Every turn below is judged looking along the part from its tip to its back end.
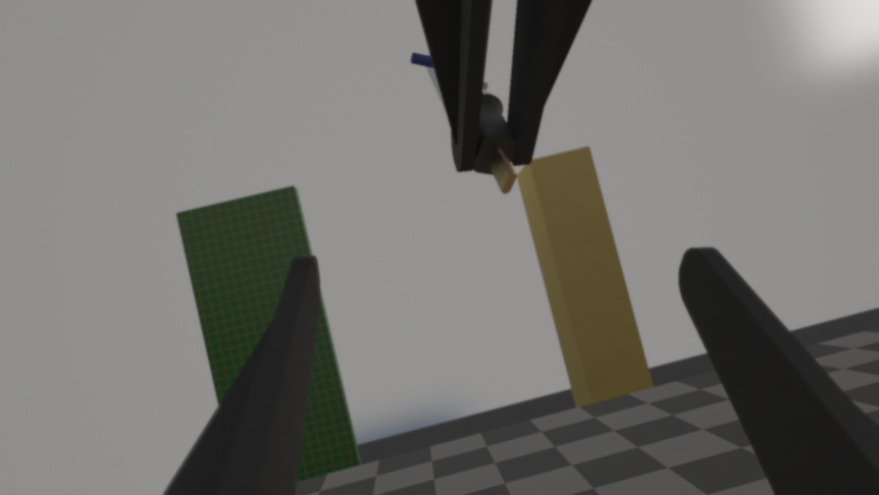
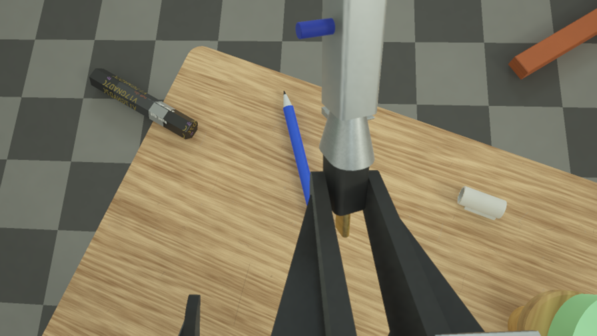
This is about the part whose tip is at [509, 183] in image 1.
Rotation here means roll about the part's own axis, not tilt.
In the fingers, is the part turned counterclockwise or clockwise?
Clockwise
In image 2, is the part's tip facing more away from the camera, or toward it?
Away
